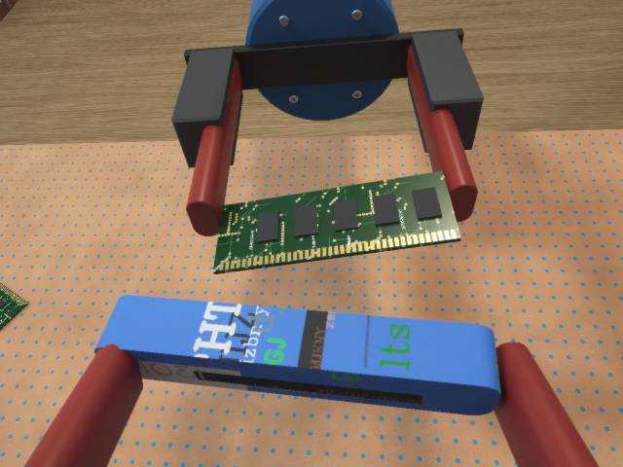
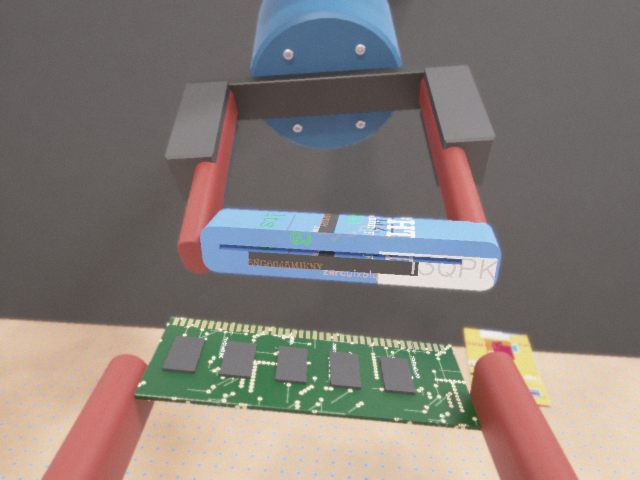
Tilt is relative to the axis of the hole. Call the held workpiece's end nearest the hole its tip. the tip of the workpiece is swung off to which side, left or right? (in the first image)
right

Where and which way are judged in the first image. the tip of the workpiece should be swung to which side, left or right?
left

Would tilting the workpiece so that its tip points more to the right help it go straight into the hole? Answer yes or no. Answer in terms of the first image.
no

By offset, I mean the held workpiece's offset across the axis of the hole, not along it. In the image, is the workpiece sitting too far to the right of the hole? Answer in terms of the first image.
Yes

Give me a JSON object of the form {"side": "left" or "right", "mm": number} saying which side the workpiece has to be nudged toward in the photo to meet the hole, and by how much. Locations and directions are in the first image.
{"side": "left", "mm": 4.7}

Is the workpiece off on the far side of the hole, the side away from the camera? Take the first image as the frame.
Yes

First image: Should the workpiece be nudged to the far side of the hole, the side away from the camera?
No
